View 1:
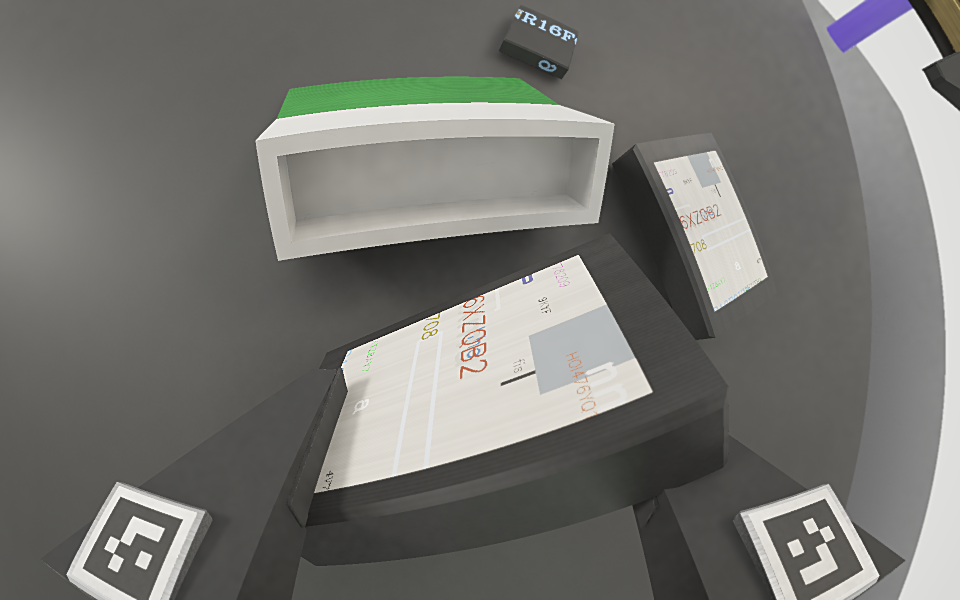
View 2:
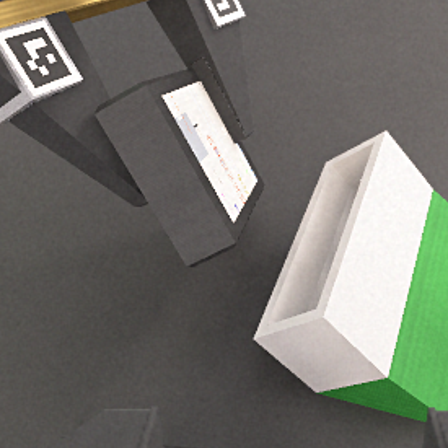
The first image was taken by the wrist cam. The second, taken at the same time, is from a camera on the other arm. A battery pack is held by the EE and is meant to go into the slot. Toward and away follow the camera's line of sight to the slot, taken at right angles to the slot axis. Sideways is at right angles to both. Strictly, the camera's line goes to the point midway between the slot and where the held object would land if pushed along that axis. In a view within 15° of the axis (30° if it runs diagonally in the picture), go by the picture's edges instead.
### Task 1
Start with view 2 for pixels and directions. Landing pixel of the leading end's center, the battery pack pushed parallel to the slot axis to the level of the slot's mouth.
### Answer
(264, 253)
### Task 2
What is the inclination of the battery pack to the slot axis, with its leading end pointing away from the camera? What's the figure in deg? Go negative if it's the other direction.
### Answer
-9
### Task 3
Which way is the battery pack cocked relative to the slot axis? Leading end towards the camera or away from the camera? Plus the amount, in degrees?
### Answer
towards, 9°
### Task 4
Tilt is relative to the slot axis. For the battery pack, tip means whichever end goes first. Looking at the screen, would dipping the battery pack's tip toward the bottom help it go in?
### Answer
No
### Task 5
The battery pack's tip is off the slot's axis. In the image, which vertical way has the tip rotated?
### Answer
Down
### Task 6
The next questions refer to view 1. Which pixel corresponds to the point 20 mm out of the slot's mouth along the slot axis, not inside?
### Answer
(482, 215)
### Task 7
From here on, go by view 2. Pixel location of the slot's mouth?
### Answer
(324, 226)
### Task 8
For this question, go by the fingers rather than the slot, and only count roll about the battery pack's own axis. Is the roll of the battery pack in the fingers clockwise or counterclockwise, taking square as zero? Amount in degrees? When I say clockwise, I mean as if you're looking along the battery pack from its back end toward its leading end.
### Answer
counterclockwise, 26°
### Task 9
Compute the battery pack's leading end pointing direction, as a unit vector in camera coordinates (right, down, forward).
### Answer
[0.45, 0.83, 0.32]
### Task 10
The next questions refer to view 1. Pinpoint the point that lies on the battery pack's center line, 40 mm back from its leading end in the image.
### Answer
(469, 476)
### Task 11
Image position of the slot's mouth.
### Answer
(452, 180)
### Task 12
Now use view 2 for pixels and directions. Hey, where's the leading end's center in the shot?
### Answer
(233, 223)
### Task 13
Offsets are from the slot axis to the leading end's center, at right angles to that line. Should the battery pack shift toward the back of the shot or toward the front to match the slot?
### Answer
Toward the front
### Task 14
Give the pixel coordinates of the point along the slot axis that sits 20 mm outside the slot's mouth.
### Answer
(282, 181)
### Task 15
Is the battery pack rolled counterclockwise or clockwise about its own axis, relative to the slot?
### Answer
counterclockwise
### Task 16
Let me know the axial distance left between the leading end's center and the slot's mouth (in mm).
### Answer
15.2 mm
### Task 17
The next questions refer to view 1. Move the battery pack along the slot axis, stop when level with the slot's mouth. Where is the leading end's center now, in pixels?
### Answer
(452, 286)
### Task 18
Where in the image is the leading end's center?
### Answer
(470, 323)
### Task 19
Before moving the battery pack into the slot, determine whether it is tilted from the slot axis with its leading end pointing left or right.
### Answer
right
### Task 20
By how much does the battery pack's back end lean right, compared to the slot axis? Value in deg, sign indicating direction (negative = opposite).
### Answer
-13
